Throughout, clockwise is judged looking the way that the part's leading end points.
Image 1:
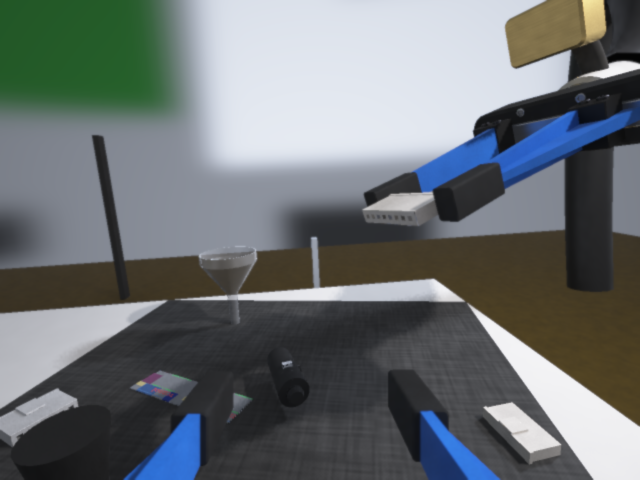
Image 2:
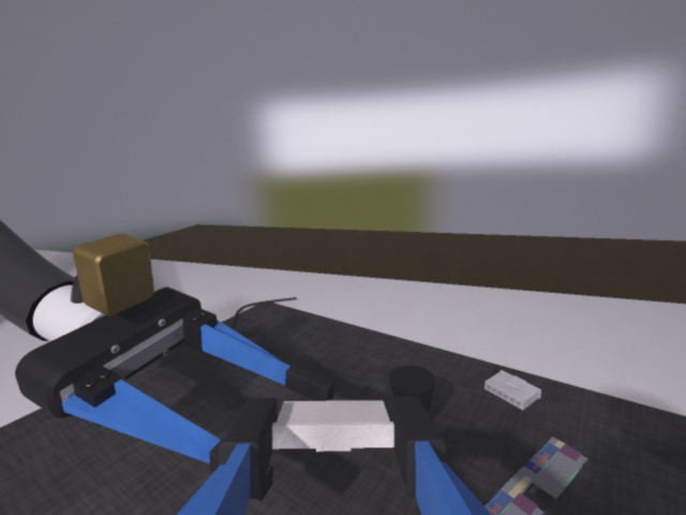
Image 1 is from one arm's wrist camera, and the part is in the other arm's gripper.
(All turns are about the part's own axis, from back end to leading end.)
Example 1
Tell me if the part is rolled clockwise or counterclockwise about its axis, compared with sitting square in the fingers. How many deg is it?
0°
